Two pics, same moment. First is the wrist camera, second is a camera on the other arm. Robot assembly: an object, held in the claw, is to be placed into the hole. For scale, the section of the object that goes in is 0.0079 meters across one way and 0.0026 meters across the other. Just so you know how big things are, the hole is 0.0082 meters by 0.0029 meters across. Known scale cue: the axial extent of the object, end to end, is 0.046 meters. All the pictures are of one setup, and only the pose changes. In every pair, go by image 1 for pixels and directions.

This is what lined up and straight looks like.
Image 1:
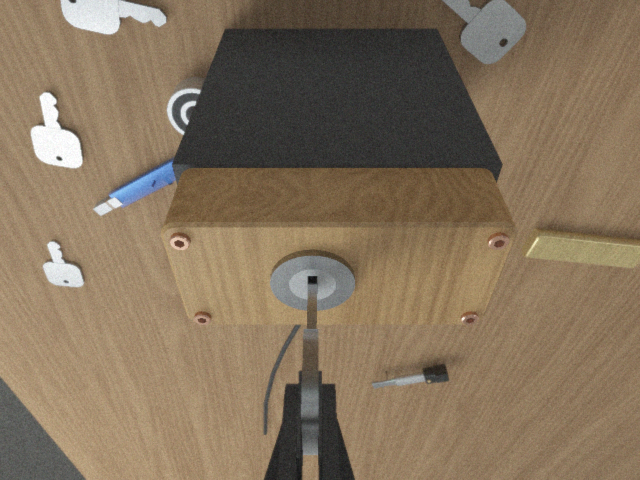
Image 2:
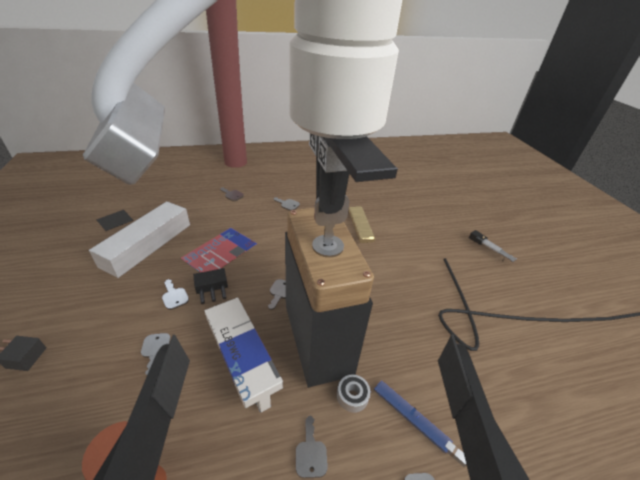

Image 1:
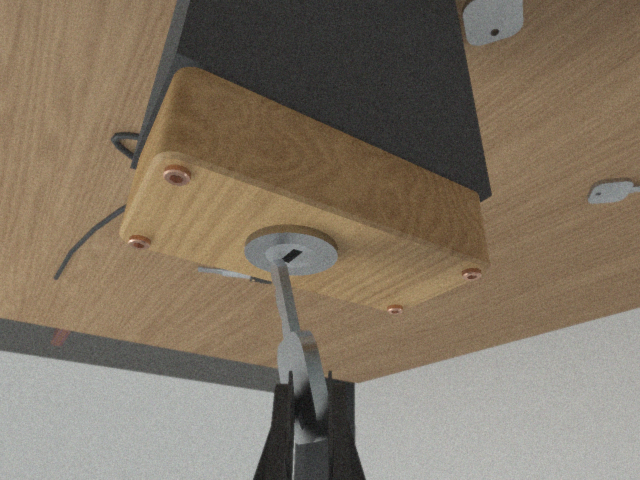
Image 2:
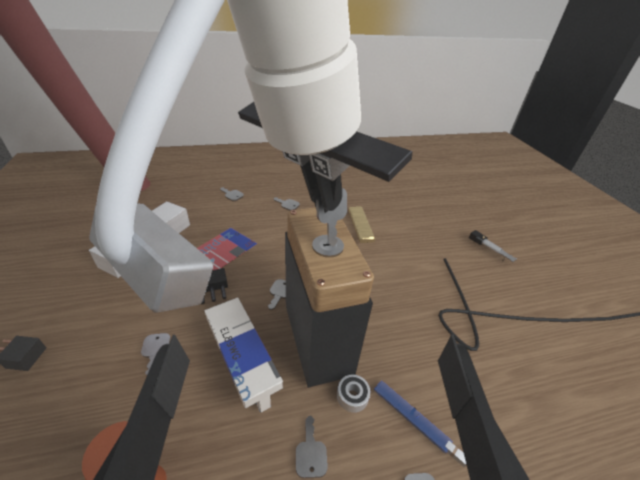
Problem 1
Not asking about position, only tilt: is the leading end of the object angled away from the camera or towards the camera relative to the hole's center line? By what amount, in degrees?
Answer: 6 degrees towards

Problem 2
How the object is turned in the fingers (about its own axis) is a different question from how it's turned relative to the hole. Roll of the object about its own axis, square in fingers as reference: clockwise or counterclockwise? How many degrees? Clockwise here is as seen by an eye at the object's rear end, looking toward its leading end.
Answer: 18 degrees clockwise

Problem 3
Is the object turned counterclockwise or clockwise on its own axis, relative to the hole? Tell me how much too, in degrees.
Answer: 14 degrees counterclockwise

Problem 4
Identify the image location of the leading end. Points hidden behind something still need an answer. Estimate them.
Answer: (276, 260)

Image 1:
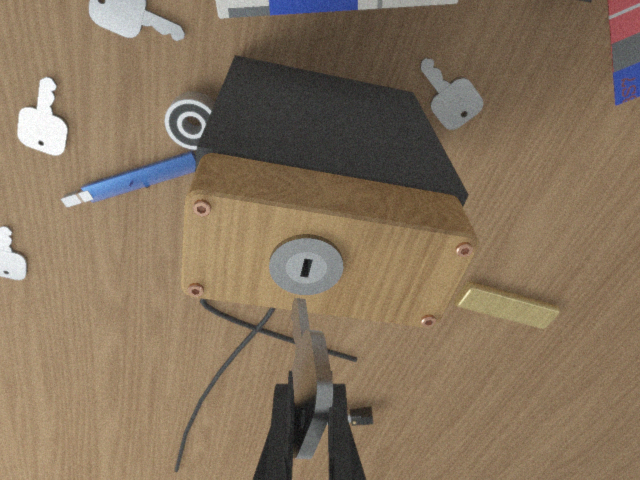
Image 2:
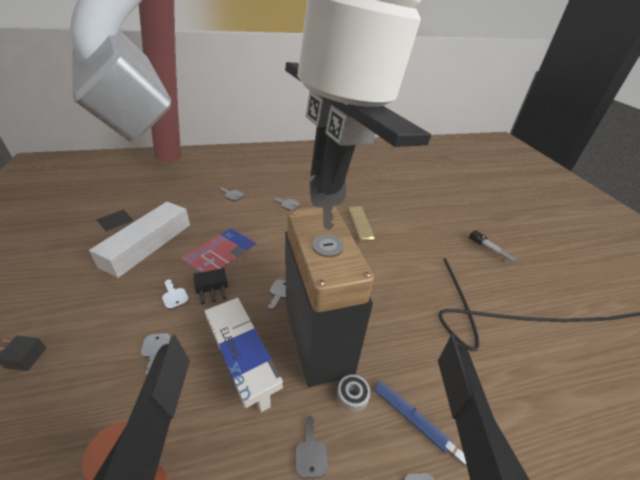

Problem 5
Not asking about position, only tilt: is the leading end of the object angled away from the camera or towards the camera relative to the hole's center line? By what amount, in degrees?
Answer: 3 degrees away

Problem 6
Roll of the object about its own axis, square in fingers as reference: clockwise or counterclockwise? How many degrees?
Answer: 15 degrees clockwise

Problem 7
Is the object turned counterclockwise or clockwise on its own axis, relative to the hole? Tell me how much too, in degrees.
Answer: 3 degrees clockwise

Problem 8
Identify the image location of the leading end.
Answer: (297, 301)

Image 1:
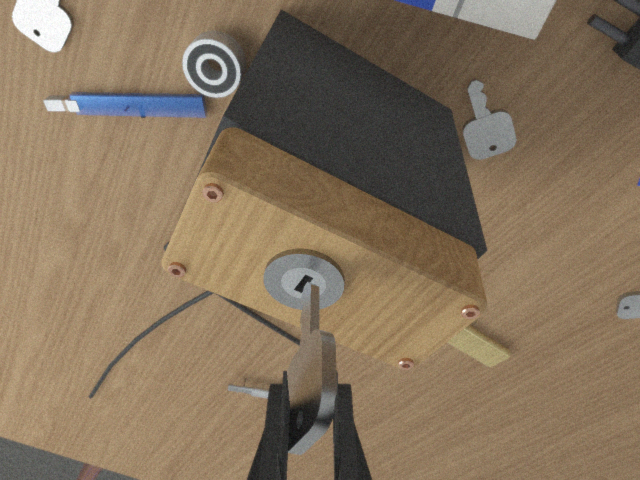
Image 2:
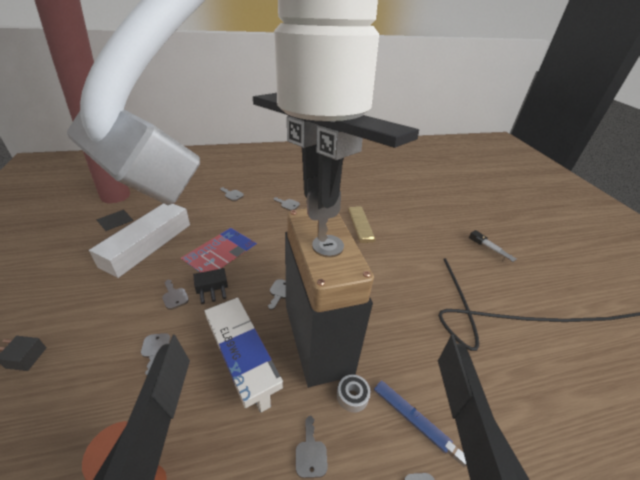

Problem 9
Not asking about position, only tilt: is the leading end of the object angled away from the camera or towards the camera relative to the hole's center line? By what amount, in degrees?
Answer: 2 degrees towards

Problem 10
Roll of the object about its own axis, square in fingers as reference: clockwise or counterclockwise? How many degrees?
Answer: 24 degrees clockwise

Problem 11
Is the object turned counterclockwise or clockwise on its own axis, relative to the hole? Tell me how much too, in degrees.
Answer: 4 degrees counterclockwise

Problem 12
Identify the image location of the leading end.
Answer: (309, 285)

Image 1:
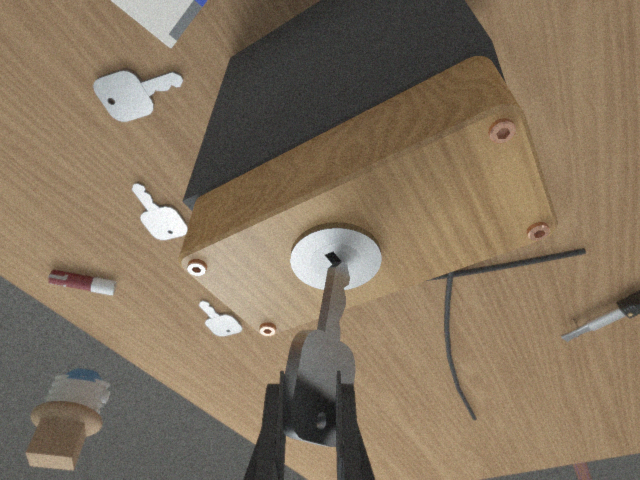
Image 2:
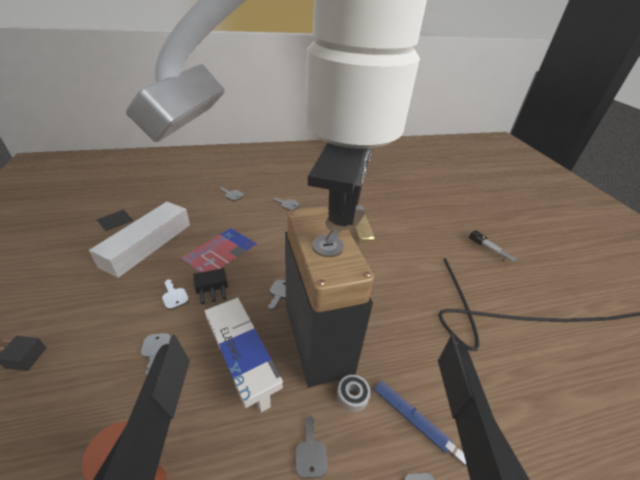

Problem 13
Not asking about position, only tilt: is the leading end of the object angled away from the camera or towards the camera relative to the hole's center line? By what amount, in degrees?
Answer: 19 degrees towards

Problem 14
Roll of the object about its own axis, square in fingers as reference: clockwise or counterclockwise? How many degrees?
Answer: 33 degrees counterclockwise

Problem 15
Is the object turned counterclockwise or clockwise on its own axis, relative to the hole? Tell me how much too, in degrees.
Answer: 1 degree counterclockwise

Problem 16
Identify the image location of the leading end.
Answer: (341, 263)

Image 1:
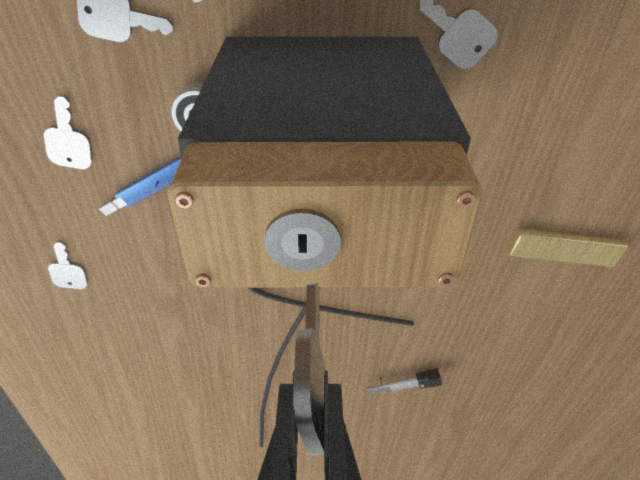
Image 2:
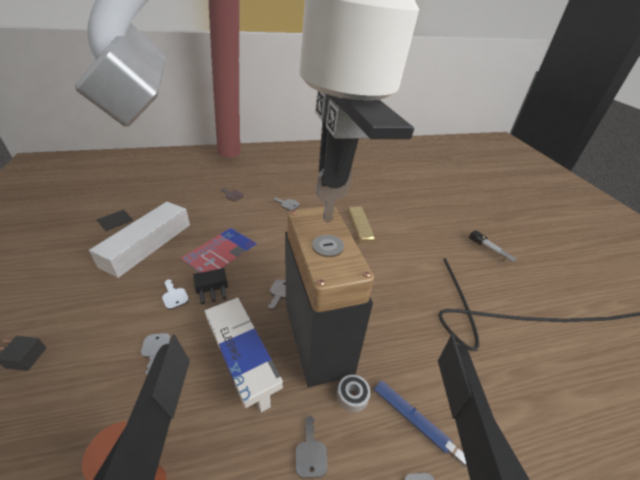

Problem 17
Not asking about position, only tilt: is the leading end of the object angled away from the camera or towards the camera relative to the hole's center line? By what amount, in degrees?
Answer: 4 degrees towards

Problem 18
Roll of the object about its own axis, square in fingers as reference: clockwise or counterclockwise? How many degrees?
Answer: 10 degrees counterclockwise

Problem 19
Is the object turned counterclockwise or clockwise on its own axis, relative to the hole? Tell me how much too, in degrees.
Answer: 10 degrees counterclockwise

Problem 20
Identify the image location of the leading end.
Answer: (313, 285)
